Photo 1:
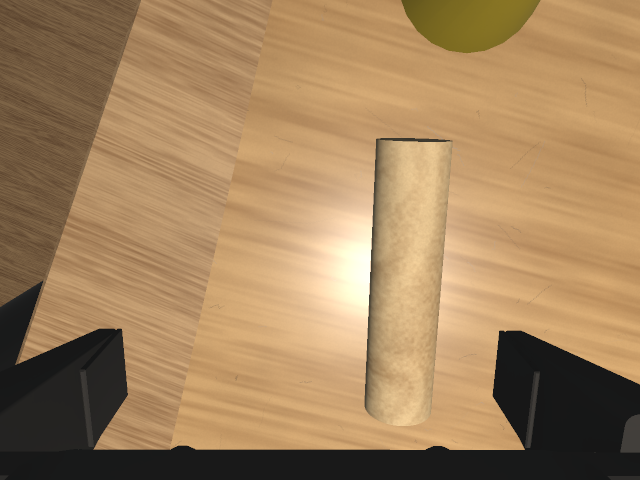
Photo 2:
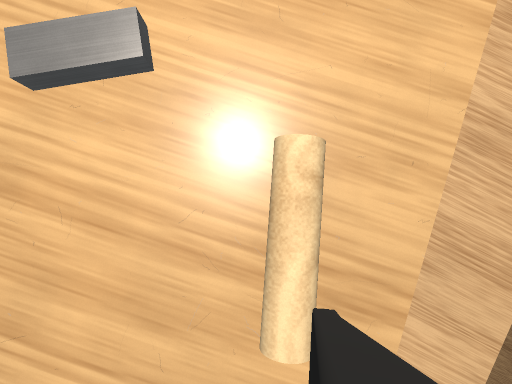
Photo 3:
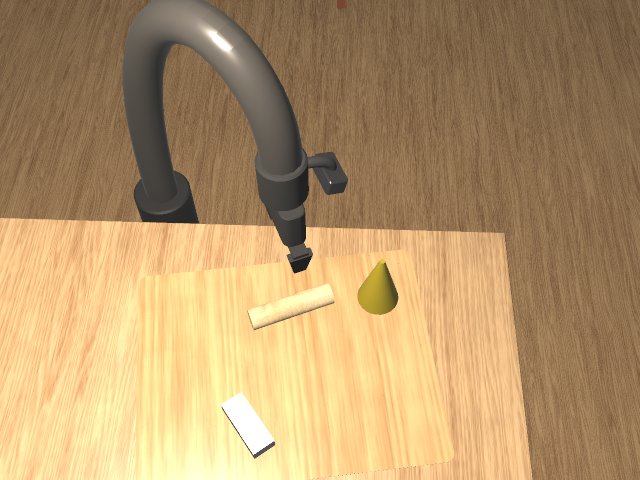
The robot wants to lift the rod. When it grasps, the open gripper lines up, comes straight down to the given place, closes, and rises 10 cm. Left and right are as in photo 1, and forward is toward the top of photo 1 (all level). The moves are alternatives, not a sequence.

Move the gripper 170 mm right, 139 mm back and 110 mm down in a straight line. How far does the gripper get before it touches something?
About 221 mm

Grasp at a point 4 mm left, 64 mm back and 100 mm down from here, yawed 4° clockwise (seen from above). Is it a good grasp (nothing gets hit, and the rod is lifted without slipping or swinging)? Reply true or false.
false

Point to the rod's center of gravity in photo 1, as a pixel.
[405, 281]

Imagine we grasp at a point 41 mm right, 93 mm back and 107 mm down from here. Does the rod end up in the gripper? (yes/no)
no

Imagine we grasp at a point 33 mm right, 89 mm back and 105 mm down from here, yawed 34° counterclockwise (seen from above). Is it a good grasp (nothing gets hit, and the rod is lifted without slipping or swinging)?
No.

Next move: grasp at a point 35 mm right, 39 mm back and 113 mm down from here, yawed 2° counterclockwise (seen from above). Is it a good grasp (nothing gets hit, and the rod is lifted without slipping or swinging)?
Yes
